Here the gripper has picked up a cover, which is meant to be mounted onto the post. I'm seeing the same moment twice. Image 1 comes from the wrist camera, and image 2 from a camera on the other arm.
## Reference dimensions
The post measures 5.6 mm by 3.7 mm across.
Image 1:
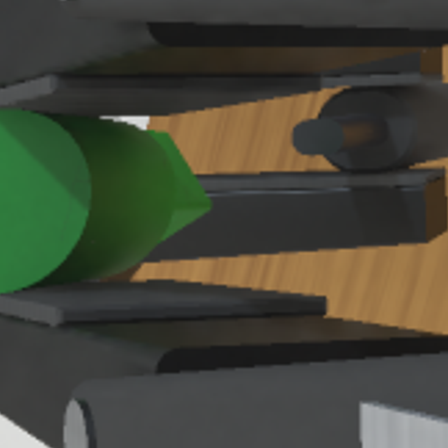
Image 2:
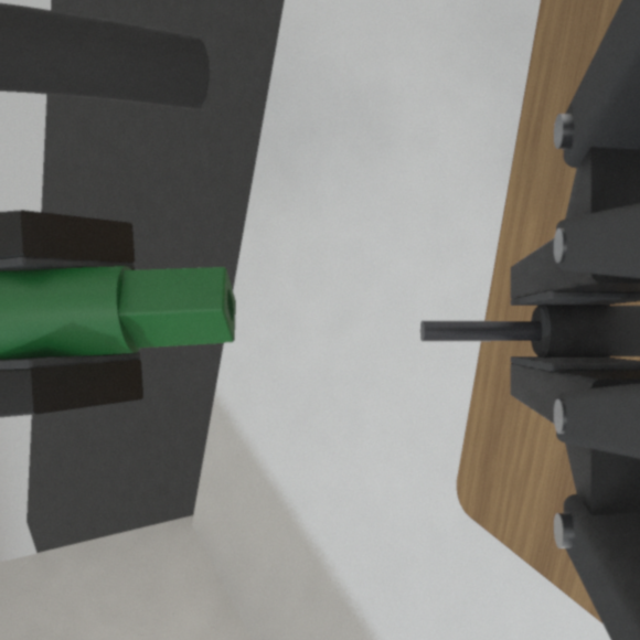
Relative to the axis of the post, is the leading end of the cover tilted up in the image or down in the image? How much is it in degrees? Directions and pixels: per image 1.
Down, 3°
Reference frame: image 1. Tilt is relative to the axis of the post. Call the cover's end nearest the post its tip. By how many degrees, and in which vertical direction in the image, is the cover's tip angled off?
3° down
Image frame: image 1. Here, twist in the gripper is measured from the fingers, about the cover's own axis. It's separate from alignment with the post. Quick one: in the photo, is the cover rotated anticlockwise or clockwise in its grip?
It's rotated anticlockwise in its grip.
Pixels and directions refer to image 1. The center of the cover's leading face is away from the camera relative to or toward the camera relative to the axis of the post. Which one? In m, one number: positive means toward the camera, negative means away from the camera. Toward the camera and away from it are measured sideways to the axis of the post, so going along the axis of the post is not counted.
-0.0084
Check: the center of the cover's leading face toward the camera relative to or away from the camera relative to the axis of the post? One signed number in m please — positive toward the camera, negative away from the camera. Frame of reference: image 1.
-0.0084
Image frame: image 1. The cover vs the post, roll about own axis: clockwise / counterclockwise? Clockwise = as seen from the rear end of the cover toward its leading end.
Counterclockwise
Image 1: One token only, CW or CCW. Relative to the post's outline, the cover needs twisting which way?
CW
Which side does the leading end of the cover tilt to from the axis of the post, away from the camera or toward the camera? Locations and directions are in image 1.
Away
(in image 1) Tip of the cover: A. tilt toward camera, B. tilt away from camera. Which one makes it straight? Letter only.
A
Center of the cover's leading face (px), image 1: (145, 198)
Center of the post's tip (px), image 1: (317, 137)
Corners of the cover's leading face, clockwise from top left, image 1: (76, 189), (166, 128), (215, 206), (123, 266)
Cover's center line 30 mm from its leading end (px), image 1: (27, 201)
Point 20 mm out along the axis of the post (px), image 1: (263, 145)
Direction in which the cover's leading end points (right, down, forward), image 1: [0.34, -0.01, 0.94]
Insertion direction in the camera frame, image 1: [0.39, -0.07, 0.92]
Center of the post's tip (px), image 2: (422, 331)
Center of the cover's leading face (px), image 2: (230, 305)
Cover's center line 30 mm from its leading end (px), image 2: (14, 315)
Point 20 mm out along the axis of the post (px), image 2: (305, 331)
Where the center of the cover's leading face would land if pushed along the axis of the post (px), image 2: (428, 307)
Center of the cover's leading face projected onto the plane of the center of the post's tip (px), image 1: (244, 178)
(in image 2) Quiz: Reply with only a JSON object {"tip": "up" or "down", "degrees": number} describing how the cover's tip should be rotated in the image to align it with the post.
{"tip": "down", "degrees": 3}
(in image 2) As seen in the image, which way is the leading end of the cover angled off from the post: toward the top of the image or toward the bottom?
top
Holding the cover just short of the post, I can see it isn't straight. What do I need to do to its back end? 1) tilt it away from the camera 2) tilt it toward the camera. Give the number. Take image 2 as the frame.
2
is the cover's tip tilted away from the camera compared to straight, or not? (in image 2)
no
